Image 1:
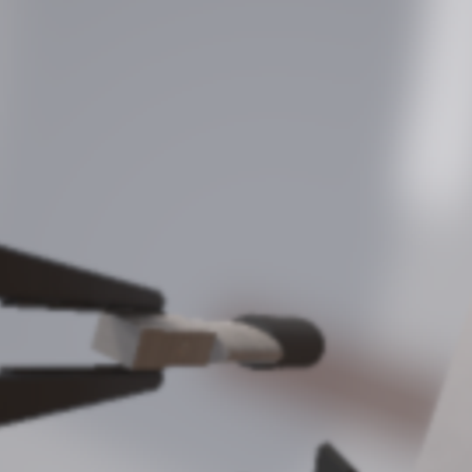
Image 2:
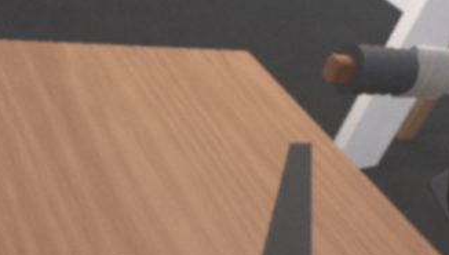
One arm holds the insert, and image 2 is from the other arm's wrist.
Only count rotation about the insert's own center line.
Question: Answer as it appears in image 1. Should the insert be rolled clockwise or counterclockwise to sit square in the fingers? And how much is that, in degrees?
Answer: Counterclockwise, 18°
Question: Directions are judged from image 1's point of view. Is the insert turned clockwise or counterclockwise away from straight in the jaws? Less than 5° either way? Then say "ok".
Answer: Clockwise
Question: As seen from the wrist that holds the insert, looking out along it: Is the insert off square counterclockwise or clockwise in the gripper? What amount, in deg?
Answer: Clockwise, 18°
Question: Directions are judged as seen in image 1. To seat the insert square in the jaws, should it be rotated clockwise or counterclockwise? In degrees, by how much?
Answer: Counterclockwise, 18°
